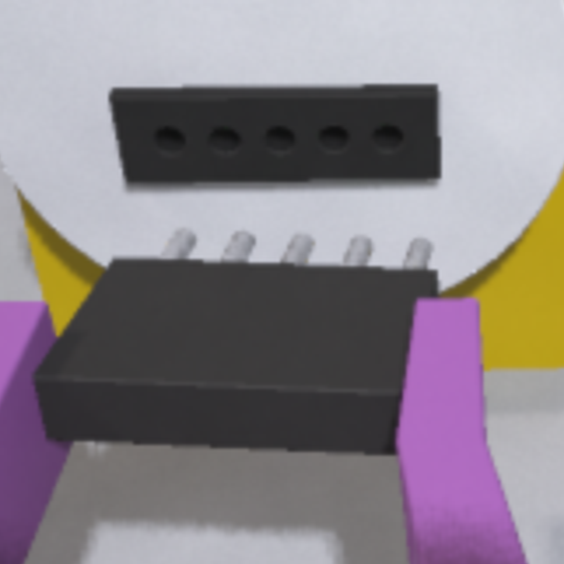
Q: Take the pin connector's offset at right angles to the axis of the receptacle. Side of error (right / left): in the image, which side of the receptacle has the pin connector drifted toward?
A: Right

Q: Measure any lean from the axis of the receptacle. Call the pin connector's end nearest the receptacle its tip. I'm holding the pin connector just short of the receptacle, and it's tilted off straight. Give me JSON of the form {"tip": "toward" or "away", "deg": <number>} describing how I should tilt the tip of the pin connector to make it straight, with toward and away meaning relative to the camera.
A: {"tip": "toward", "deg": 4.1}

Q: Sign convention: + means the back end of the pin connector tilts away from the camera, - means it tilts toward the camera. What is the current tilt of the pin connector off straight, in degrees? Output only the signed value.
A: -4.1

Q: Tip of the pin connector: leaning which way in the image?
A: Right

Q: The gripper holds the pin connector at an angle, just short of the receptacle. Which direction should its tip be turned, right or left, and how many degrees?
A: Left, 9.1 degrees

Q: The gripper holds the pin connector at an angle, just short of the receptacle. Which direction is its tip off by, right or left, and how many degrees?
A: Right, 9.1 degrees

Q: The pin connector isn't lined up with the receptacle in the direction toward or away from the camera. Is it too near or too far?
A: Too near

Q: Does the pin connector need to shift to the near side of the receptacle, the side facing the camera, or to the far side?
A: far
